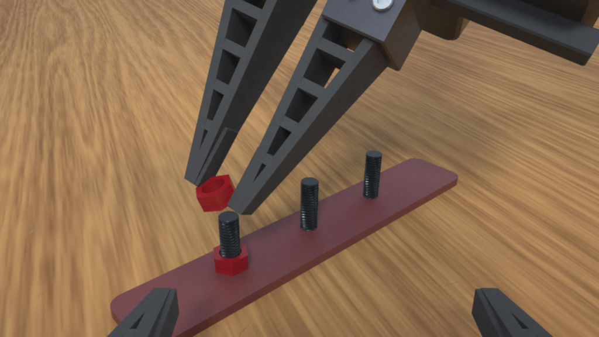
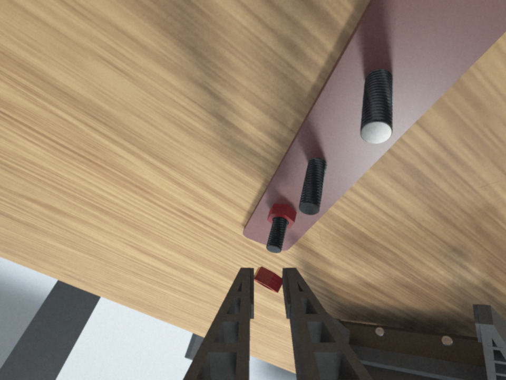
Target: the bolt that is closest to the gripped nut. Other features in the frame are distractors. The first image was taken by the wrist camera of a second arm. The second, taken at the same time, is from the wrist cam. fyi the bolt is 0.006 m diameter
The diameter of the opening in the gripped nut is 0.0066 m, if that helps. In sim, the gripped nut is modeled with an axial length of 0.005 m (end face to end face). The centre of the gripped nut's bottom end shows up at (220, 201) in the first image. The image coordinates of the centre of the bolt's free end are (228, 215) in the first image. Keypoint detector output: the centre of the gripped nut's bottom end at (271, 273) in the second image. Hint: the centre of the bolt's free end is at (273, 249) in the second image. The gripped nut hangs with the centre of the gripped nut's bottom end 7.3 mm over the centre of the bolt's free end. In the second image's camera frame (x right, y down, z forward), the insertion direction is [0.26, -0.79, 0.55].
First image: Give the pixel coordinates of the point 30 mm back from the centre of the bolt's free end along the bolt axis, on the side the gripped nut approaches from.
(222, 116)
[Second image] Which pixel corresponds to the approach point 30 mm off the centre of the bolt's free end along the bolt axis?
(252, 335)
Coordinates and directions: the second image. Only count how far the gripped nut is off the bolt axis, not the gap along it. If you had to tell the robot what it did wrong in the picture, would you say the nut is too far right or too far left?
I'd say it's too far right.
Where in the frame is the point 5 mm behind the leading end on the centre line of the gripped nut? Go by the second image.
(264, 285)
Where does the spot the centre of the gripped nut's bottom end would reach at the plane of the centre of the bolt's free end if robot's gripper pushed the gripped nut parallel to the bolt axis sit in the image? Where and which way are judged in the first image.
(221, 223)
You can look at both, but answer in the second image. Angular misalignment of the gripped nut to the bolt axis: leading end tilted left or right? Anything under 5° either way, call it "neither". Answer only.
Right
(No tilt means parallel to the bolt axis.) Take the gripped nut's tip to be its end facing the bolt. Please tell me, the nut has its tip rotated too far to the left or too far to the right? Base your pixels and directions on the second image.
Too far to the right.
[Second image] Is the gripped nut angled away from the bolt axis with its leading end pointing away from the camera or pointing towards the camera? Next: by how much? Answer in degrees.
Towards, 14°
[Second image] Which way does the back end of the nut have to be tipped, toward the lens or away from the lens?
Toward the lens
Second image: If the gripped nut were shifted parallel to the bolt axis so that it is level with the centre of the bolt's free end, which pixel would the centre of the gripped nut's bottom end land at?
(275, 255)
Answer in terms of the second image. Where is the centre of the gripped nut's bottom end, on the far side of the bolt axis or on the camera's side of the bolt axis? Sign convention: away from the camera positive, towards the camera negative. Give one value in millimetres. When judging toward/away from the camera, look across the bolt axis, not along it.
4.1
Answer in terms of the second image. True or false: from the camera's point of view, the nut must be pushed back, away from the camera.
False
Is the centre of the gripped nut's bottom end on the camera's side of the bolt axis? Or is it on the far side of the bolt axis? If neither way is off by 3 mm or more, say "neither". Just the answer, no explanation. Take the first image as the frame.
Camera's side
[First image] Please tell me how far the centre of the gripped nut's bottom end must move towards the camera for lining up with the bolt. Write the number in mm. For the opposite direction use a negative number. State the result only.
-3.8
